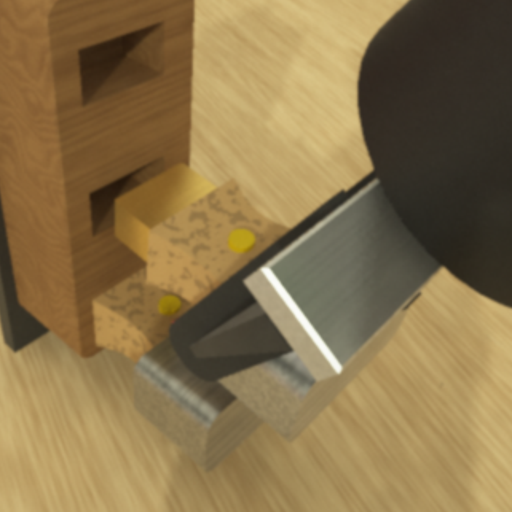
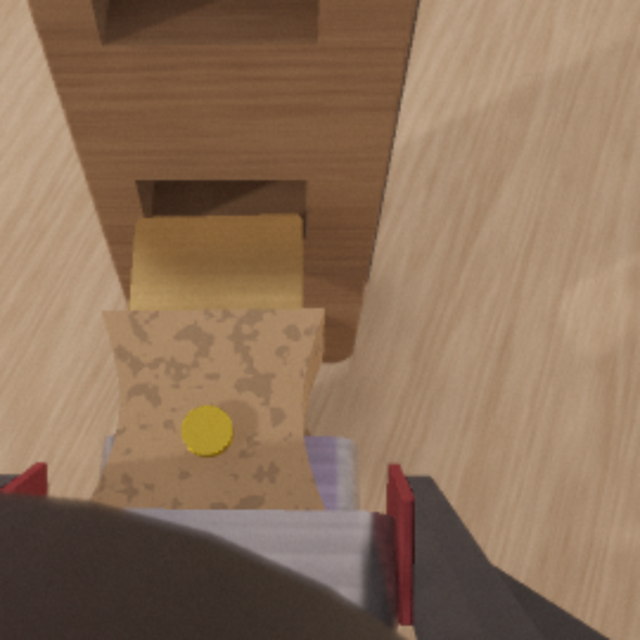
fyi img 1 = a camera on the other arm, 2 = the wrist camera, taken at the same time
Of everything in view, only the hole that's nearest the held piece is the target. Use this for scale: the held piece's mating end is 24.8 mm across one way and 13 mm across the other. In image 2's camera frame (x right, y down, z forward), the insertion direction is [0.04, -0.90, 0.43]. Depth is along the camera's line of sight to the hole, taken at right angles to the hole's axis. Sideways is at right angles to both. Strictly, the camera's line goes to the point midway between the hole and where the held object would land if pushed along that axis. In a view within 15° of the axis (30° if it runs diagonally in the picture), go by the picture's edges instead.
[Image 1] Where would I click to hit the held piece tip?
(147, 197)
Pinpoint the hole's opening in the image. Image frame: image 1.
(129, 195)
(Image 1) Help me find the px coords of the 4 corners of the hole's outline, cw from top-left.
(89, 193), (164, 155), (163, 197), (92, 237)
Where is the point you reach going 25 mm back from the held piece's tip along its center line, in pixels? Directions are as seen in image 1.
(211, 246)
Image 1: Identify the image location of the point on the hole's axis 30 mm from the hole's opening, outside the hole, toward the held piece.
(204, 244)
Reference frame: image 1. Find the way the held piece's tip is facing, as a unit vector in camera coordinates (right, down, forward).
[-0.74, -0.53, 0.41]
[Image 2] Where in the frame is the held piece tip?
(222, 236)
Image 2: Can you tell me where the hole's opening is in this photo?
(225, 210)
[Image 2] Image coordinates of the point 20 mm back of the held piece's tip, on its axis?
(218, 356)
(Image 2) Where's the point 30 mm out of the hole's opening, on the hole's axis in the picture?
(216, 375)
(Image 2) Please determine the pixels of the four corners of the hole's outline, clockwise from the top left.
(134, 179), (310, 179), (307, 238), (149, 238)
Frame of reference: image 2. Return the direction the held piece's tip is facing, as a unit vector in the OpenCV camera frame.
[0.03, -0.94, 0.33]
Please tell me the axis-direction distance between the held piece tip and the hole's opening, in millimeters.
7.7
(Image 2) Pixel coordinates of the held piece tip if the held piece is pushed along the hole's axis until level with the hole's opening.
(224, 196)
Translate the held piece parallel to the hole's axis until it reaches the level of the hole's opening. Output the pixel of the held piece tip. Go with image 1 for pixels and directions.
(129, 185)
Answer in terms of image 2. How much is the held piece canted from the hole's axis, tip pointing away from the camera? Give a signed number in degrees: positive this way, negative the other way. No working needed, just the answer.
-6
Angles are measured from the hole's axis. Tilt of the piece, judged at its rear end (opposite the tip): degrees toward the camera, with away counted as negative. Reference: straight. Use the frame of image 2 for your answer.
-6°
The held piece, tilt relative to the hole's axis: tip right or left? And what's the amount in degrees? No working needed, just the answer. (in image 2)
1° left
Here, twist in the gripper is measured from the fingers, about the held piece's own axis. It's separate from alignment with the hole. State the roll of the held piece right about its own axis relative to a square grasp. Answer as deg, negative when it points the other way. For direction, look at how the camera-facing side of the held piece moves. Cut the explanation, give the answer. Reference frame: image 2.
0
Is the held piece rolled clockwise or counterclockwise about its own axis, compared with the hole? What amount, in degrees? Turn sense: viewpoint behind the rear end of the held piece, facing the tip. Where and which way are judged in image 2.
2° counterclockwise
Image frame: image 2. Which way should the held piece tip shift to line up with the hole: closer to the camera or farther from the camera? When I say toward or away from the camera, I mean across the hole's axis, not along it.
farther
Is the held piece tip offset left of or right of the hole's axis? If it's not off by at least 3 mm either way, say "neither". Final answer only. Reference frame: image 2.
neither
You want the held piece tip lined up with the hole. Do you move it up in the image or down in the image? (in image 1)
down
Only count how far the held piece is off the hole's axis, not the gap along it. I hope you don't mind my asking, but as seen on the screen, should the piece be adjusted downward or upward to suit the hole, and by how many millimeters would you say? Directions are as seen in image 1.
Downward, 2.5 mm
